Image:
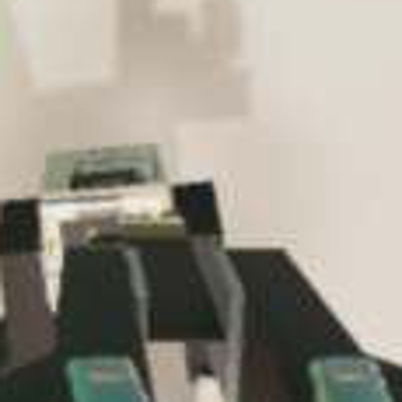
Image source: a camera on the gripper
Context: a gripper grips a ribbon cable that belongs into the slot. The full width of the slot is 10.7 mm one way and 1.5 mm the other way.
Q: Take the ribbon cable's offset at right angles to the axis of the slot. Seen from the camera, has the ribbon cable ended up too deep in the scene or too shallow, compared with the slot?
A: Too shallow
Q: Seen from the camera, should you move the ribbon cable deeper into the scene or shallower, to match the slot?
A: Deeper
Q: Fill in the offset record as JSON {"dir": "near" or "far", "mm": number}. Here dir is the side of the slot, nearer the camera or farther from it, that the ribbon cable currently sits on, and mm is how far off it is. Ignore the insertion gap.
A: {"dir": "near", "mm": 14.3}
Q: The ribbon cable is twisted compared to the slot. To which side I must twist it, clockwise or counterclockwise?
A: Counterclockwise
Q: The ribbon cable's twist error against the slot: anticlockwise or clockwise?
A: The twist error is clockwise.
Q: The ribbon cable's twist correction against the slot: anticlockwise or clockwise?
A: The twist correction is anticlockwise.
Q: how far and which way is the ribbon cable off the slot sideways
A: 6.0 mm right
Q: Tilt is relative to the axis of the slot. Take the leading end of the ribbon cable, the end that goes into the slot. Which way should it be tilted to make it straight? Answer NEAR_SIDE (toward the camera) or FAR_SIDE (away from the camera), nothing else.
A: NEAR_SIDE
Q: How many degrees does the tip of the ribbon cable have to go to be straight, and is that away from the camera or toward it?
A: 6°, toward the camera
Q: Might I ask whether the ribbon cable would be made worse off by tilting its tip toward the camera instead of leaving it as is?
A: No
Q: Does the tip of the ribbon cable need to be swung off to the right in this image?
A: Yes.
